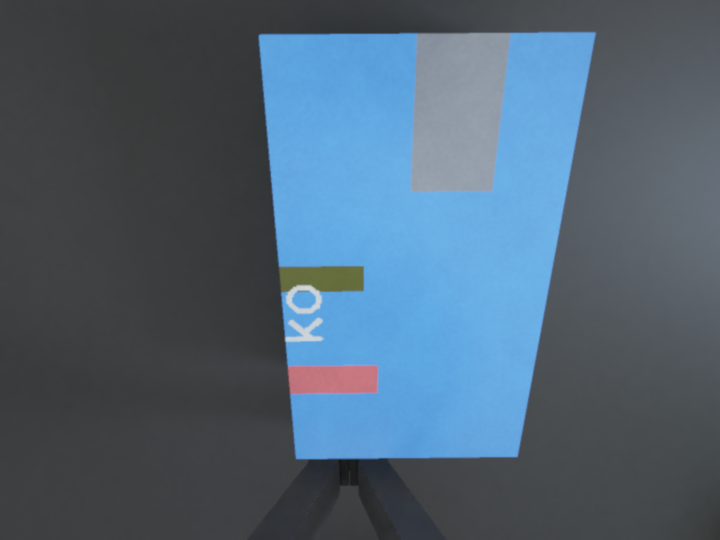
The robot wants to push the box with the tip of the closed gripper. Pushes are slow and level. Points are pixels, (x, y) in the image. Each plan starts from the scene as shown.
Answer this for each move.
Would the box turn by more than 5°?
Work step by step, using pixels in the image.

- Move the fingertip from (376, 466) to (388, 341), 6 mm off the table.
Center of mass: (405, 255)
The line of the push goes through the center of mass.
That leaves almost no lever to turn it.
Answer: No

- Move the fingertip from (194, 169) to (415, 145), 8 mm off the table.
Center of mass: (405, 255)
Looking along the push, its line passes 23 mm left of the center of mass.
Pushing on the left turns it clockwise.
Answer: Yes

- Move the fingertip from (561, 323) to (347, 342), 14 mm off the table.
Center of mass: (405, 255)
Looking along the push, its line passes 25 mm left of the center of mass.
Pushing on the left turns it clockwise.
Answer: Yes

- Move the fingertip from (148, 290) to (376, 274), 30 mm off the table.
Center of mass: (405, 255)
Looking along the push, its line passes 1 mm left of the center of mass.
That leaves almost no lever to turn it.
Answer: No

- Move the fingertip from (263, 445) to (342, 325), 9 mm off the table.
Center of mass: (405, 255)
Looking along the push, its line passes 1 mm left of the center of mass.
That leaves almost no lever to turn it.
Answer: No
